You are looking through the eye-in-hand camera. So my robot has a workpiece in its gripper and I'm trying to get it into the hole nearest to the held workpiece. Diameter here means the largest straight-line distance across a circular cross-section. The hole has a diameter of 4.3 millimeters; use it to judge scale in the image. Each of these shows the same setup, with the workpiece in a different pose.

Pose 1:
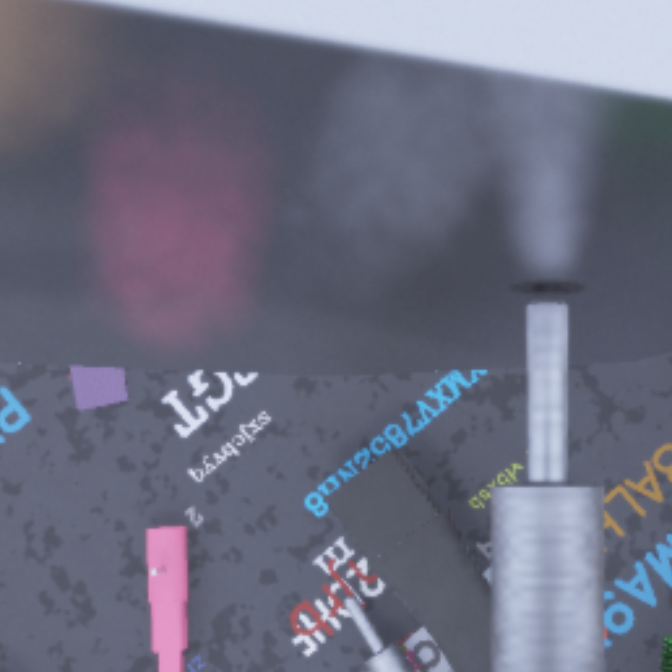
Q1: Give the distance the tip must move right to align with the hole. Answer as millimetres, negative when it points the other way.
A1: 0

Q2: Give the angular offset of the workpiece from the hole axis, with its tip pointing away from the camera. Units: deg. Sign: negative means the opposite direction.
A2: 0

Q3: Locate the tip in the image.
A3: (547, 301)

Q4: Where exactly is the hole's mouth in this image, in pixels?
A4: (547, 287)

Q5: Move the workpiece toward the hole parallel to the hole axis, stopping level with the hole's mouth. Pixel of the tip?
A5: (547, 287)

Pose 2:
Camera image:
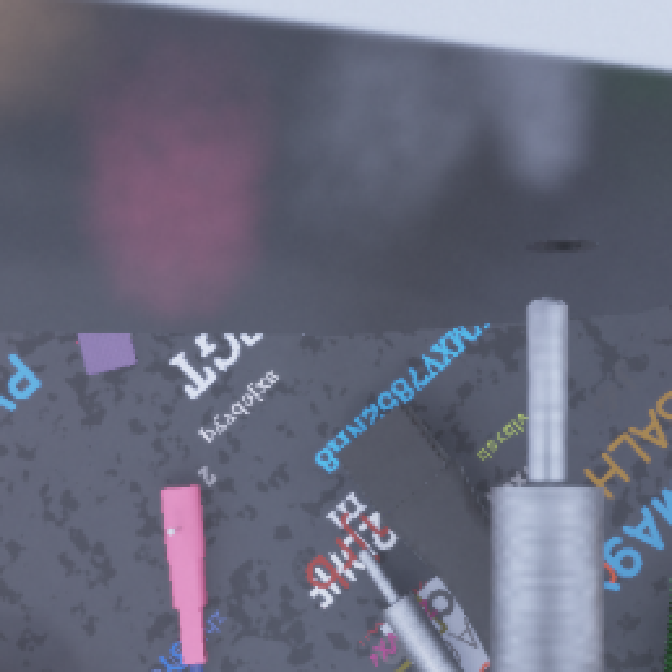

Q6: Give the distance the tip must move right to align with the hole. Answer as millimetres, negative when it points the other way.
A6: 2

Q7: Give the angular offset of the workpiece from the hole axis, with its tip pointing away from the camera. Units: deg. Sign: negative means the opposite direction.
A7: 3

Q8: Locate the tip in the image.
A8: (547, 301)

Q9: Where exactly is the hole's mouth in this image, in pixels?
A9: (561, 245)

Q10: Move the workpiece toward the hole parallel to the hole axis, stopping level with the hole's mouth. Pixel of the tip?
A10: (545, 240)

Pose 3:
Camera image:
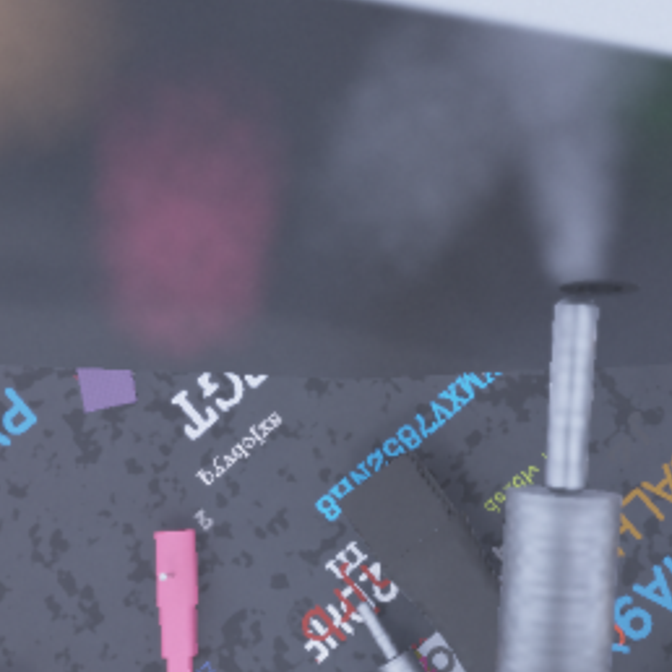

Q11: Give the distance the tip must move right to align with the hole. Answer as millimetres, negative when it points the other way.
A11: 2

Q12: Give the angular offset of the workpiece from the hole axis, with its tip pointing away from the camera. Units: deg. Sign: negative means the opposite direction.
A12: -4

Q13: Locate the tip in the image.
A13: (576, 300)

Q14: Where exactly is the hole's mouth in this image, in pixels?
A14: (599, 288)

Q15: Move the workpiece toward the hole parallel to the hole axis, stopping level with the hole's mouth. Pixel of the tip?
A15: (576, 292)

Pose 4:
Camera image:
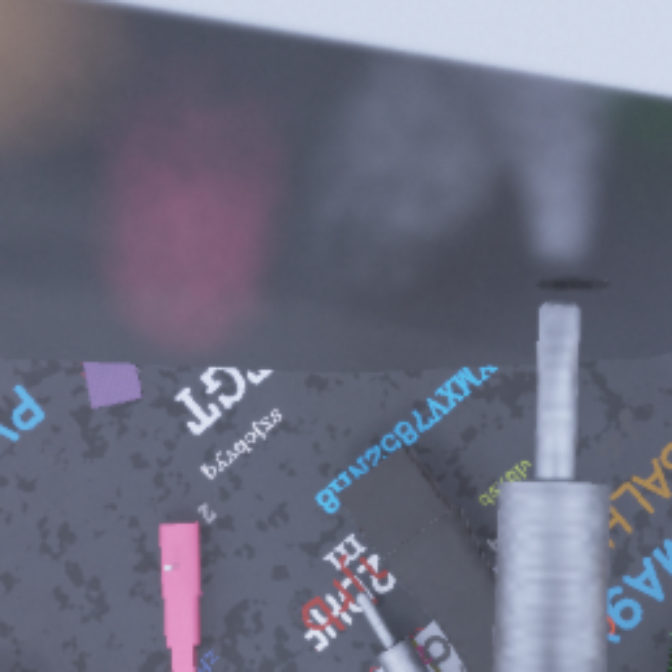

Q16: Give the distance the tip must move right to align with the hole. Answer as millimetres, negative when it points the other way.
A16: 1

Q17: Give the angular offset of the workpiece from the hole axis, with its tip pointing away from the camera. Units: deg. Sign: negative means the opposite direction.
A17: 3

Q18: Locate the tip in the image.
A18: (559, 304)

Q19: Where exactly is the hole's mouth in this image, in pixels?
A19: (573, 284)

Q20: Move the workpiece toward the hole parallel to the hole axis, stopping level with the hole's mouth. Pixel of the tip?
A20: (559, 282)

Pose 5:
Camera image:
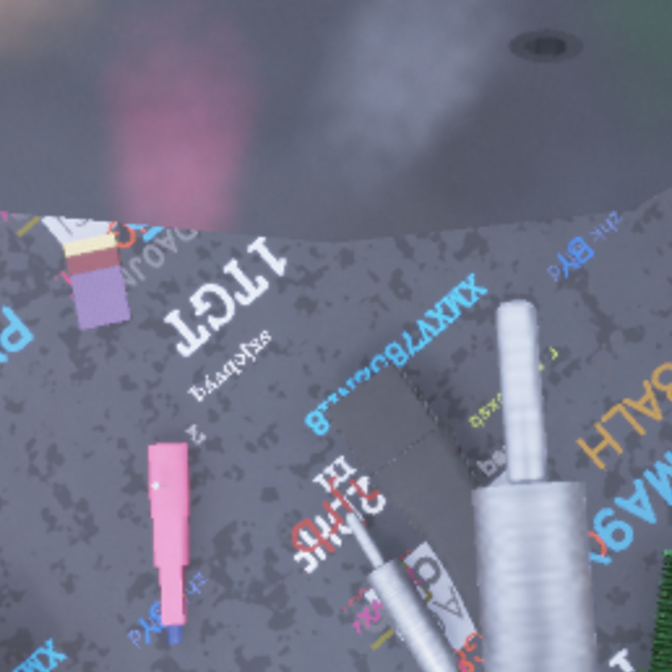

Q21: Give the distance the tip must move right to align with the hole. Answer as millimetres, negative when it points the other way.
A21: 3

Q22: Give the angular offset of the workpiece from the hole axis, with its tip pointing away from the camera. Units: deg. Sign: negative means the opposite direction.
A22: 2

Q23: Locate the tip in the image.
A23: (515, 304)

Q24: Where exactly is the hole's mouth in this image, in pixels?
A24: (546, 46)

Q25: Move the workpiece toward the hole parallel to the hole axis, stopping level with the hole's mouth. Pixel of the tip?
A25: (515, 53)
